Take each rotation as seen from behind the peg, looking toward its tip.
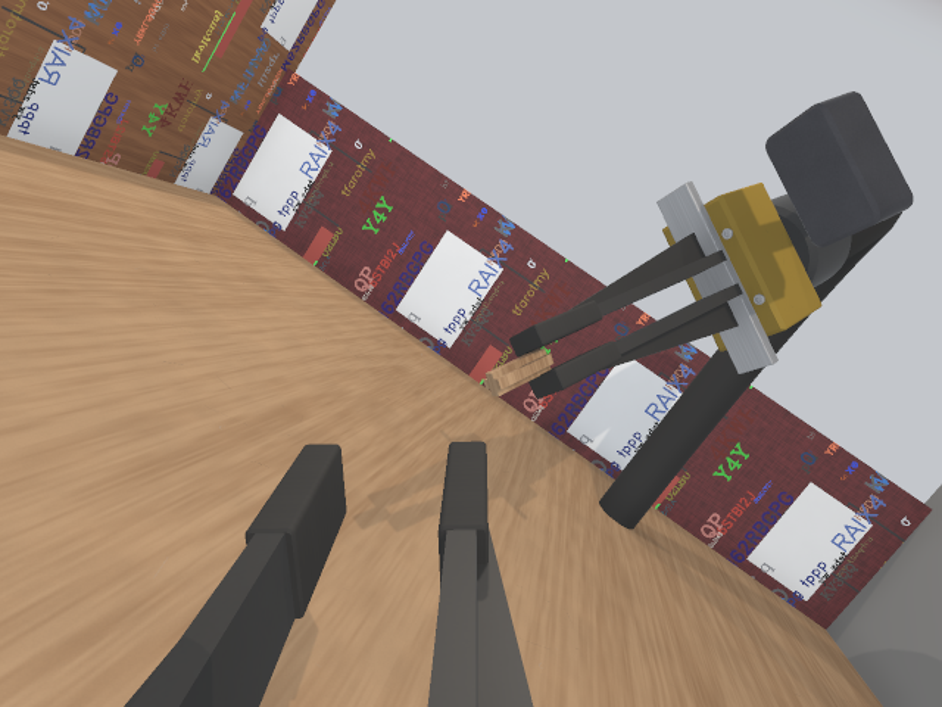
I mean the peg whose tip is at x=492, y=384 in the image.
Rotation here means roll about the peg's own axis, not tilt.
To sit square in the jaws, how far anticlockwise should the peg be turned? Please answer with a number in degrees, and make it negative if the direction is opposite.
-14
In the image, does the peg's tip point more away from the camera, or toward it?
Toward
